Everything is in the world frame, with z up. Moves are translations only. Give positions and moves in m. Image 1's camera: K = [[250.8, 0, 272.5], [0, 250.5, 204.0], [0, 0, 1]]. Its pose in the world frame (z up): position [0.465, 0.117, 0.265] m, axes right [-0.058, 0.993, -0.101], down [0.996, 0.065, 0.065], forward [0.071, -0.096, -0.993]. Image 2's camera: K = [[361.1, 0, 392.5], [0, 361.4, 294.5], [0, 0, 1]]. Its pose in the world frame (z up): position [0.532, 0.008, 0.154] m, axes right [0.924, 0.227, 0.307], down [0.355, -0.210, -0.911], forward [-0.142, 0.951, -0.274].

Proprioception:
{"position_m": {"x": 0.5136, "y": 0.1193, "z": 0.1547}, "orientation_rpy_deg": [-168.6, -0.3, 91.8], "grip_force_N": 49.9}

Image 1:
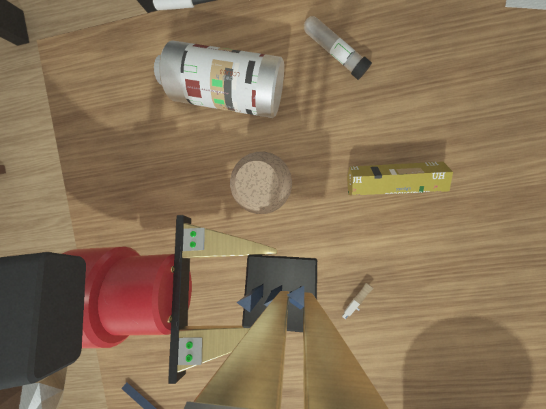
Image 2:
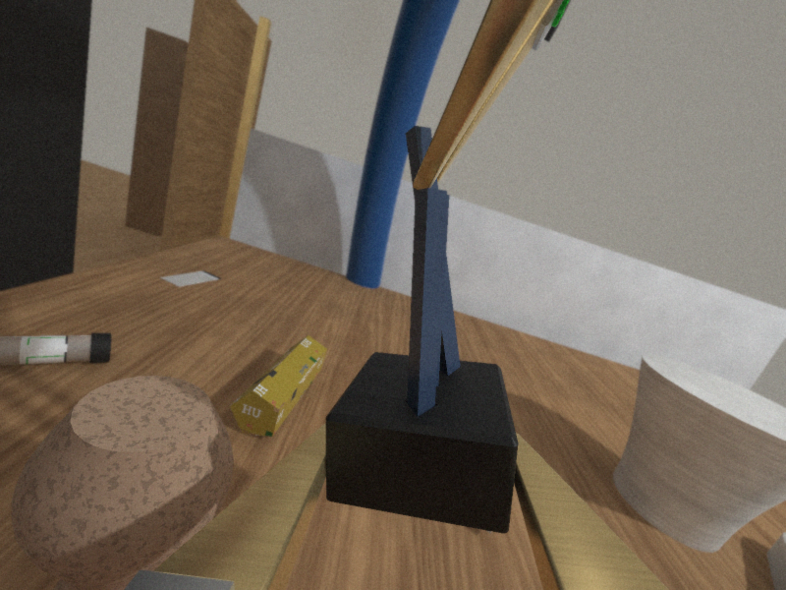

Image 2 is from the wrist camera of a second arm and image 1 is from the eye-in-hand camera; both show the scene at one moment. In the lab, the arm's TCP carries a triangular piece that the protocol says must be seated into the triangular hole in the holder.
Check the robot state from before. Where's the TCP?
{"x": 0.5136, "y": 0.1193, "z": 0.1547}
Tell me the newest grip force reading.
49.9 N
